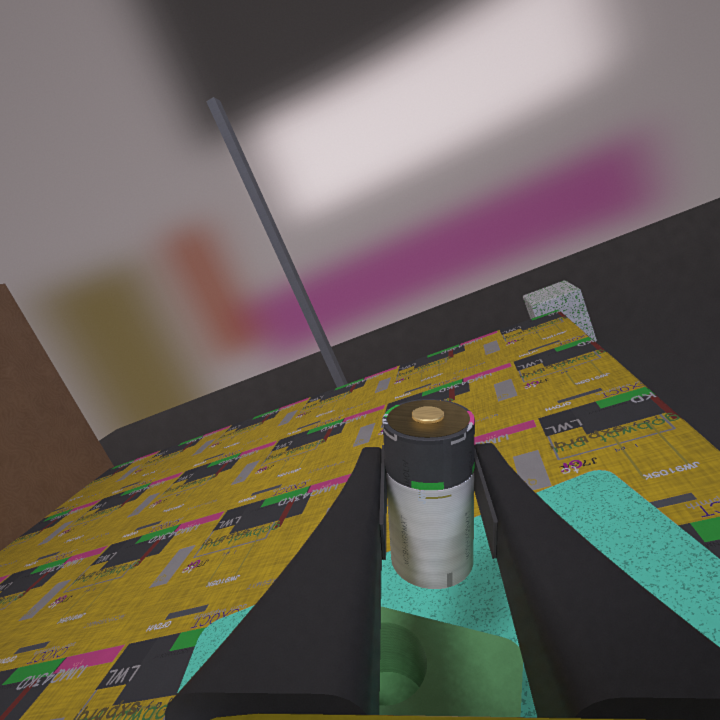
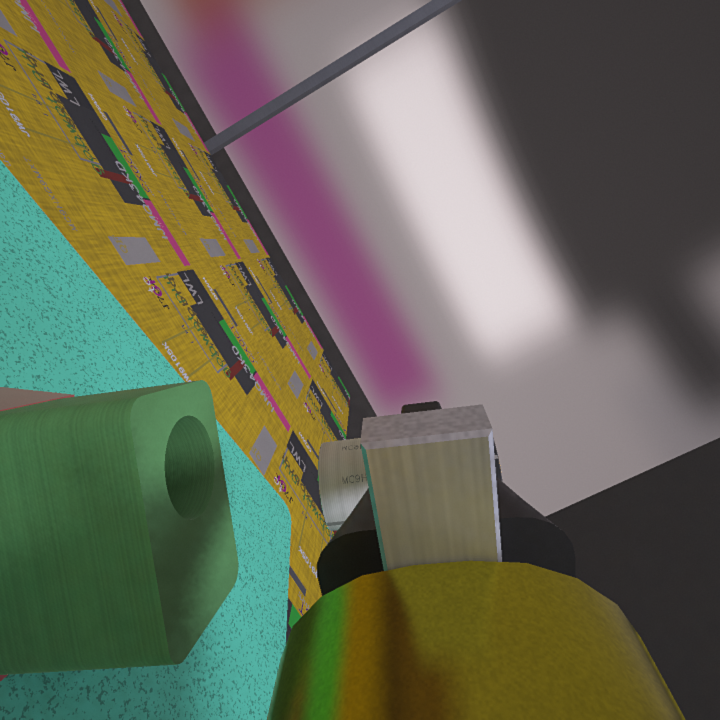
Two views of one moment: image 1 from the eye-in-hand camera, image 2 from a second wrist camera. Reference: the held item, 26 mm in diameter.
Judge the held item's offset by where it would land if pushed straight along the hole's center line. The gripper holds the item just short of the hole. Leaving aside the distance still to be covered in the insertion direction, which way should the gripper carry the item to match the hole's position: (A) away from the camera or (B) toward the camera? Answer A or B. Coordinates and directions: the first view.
B
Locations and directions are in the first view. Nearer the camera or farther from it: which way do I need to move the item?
Nearer the camera.
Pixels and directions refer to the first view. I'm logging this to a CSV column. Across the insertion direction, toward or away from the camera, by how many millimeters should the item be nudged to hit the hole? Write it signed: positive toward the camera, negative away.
9
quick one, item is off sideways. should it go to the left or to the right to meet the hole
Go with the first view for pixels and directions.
to the left
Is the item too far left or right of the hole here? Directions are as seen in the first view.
right
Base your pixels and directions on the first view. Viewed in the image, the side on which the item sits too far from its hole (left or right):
Right
